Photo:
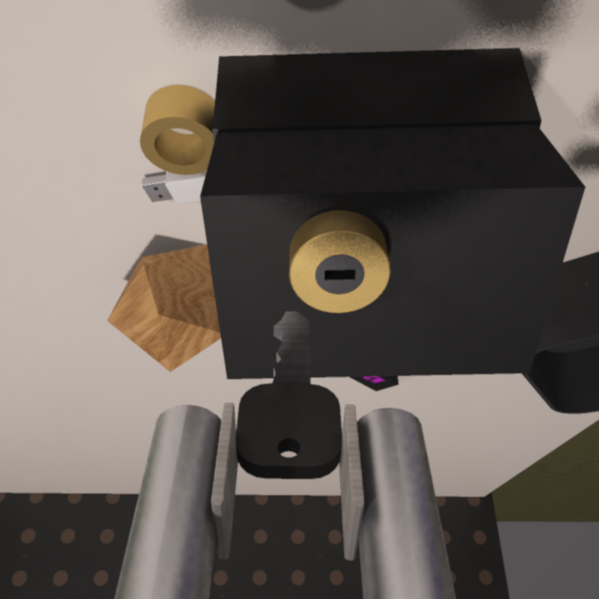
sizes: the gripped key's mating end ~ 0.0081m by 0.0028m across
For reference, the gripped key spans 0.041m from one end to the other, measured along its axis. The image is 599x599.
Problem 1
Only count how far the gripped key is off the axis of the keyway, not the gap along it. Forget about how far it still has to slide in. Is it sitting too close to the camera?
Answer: Yes

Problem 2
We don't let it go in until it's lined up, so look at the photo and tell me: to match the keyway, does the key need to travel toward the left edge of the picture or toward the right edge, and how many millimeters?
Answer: Toward the right edge, 12.5 mm

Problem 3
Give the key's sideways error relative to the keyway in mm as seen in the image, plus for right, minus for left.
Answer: -12.5 mm

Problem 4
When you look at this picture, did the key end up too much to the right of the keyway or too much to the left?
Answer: left
